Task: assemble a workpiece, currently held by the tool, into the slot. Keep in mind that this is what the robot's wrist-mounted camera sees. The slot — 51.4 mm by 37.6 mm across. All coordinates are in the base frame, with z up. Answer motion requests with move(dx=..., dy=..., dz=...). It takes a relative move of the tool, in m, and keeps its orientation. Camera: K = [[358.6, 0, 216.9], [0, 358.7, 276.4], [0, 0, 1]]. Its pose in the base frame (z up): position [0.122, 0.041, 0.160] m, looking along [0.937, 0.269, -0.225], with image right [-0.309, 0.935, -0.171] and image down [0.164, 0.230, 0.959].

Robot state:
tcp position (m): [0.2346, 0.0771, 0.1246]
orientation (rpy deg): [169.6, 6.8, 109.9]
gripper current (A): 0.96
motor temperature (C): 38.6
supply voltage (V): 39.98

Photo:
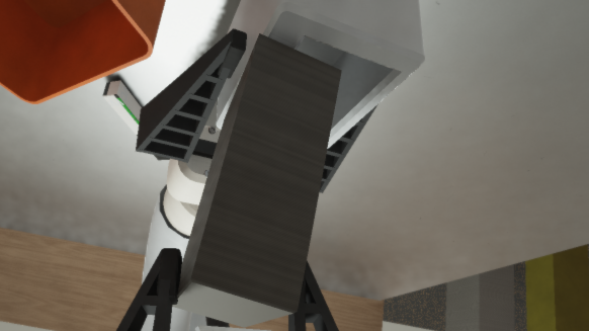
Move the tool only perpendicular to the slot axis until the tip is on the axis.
move(dx=0.0036, dy=0.0183, dz=-0.0019)

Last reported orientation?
[169.6, 6.8, 109.9]
